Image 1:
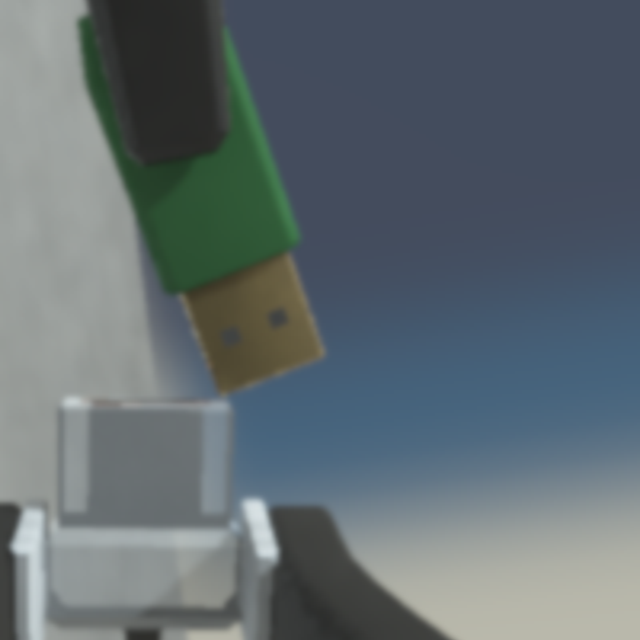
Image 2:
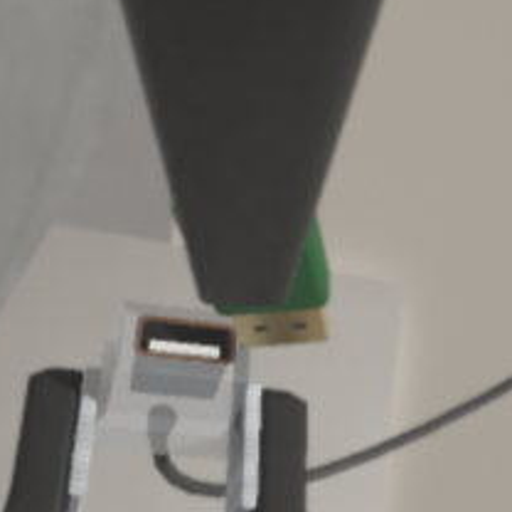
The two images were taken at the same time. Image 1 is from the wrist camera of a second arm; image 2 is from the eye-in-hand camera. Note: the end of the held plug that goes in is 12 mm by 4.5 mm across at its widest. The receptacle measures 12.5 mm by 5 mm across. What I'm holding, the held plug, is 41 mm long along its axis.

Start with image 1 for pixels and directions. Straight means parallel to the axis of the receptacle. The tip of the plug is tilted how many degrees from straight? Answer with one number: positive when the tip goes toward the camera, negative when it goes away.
-6°
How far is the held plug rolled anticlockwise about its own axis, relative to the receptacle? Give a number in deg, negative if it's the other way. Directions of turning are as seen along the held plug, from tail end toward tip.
0
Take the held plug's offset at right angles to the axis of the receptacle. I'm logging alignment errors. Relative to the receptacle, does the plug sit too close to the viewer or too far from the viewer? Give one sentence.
It sits too far from the viewer.
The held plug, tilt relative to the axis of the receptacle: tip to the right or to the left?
right
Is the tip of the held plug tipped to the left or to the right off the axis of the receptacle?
right
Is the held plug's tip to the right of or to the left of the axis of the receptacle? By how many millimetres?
right, 13.5 mm
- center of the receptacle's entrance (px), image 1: (145, 402)
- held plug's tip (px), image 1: (270, 374)
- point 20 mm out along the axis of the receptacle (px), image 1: (147, 212)
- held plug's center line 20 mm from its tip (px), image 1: (205, 197)
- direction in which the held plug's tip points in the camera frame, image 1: [0.37, 0.90, 0.24]
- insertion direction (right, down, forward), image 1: [-0.01, 0.98, 0.18]
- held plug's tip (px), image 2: (286, 331)
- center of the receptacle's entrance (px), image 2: (186, 339)
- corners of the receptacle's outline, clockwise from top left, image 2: (142, 319), (230, 329), (229, 360), (139, 350)
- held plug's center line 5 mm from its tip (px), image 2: (280, 314)
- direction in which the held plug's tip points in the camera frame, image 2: [0.11, 0.54, 0.83]
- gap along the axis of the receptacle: 3.1 mm
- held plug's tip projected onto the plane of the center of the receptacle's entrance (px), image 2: (281, 342)
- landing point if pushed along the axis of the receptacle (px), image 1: (269, 402)
